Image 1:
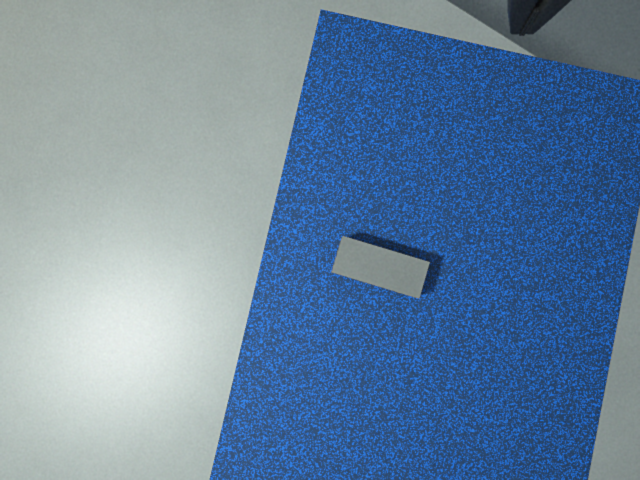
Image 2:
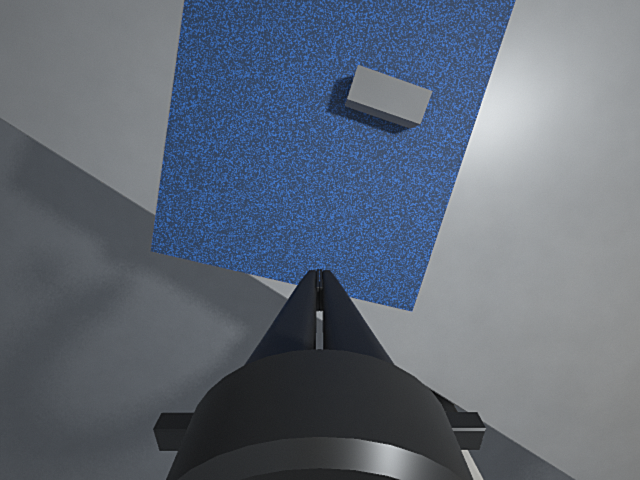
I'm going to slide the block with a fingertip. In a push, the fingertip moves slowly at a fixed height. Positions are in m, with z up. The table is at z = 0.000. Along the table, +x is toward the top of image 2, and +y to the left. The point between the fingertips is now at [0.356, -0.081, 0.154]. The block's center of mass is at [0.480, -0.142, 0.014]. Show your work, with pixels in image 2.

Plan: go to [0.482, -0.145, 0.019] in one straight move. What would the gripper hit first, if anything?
Path of the gripper's tip: [319, 280] to [390, 94]
Height above the table: 0.154 m to 0.019 m
After 0.179 m, a finger hits the block at [388, 113].
Answer: The block
